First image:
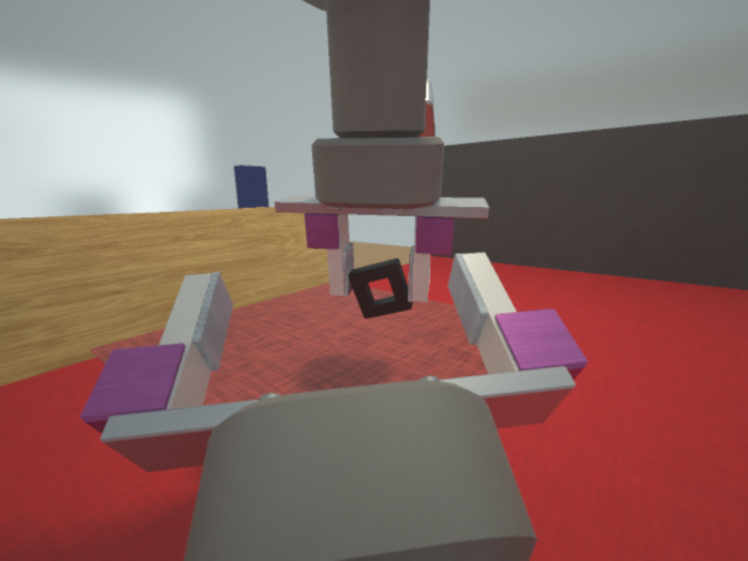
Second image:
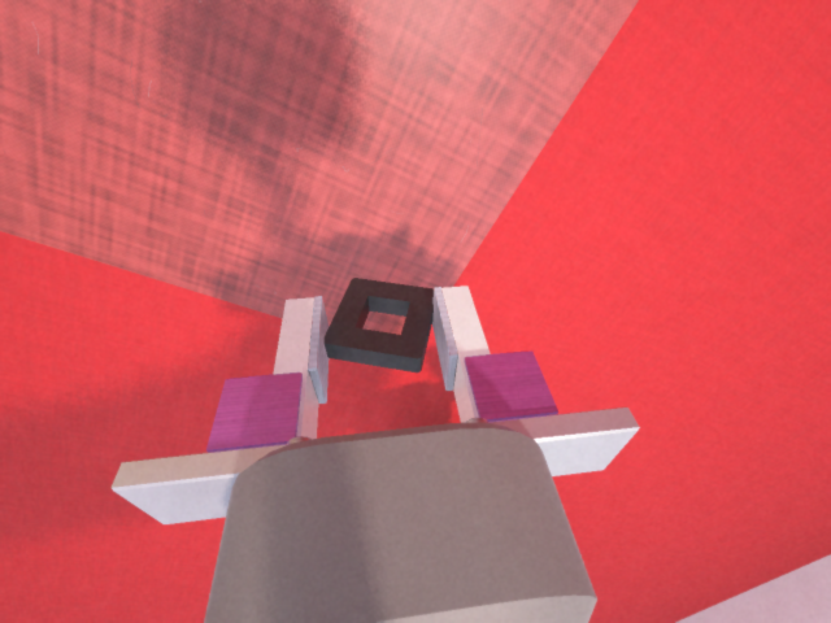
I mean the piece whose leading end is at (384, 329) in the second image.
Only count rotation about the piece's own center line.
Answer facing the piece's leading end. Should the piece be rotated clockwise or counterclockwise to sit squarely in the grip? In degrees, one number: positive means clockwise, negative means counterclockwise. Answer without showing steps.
+18
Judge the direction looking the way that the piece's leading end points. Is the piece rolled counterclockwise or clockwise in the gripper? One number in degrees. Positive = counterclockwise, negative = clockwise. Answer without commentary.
-18
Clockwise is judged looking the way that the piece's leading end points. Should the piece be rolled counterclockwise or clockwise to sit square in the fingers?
counterclockwise
